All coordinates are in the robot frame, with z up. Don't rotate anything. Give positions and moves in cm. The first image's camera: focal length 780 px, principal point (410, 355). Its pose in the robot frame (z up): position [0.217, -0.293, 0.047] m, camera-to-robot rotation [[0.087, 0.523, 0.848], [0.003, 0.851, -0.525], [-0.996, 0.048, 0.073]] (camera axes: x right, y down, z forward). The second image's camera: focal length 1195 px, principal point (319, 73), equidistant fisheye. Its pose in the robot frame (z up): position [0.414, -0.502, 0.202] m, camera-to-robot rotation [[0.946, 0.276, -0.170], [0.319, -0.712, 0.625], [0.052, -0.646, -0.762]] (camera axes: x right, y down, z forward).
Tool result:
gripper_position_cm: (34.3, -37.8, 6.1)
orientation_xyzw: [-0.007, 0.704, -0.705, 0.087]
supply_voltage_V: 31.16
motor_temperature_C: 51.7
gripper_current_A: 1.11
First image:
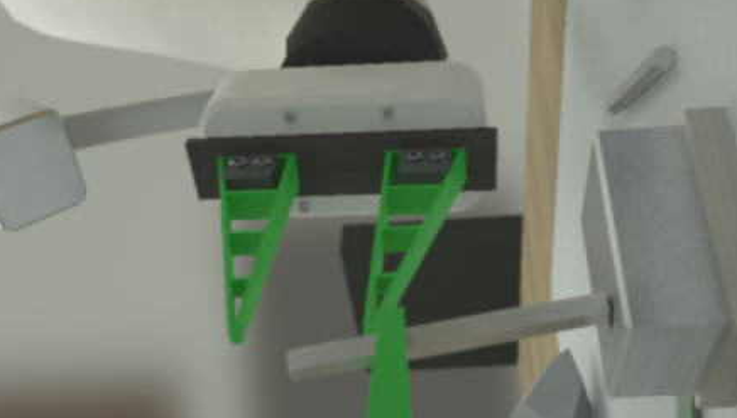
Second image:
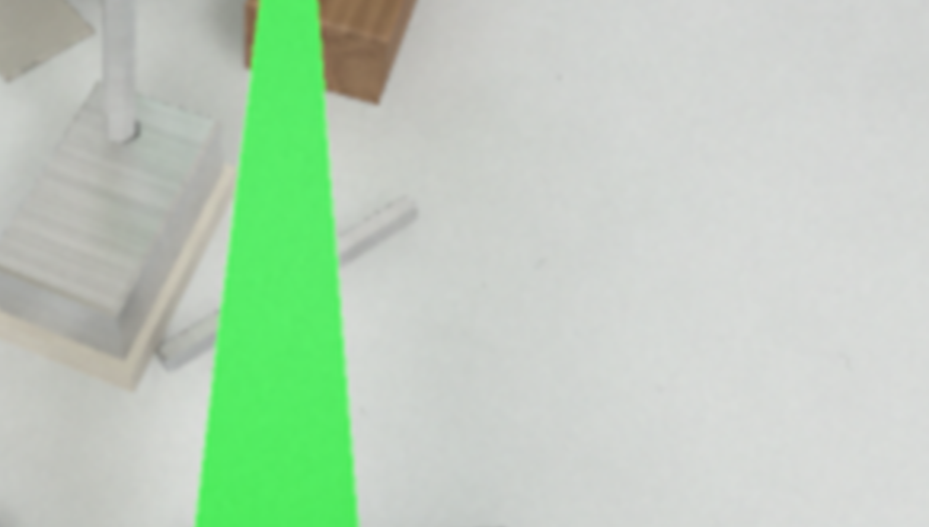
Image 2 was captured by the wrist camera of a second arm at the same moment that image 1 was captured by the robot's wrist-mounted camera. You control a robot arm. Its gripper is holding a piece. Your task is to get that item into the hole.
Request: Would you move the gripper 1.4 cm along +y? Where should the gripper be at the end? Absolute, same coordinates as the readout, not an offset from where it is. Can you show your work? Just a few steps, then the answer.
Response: Now at (34.3, -37.8, 6.1)
Move by (0.0, 1.4, 0.0)
x: 34.3 + 0.0 = 34.3
y: -37.8 + 1.4 = -36.4
z: 6.1 + 0.0 = 6.1
So: (34.3, -36.4, 6.1)
